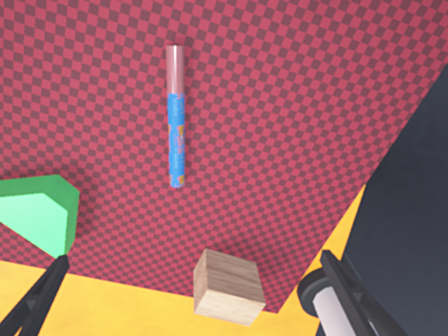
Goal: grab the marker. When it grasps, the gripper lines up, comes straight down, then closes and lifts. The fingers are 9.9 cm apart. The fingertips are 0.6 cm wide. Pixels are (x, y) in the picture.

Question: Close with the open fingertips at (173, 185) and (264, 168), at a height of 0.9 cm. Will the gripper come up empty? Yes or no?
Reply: Yes
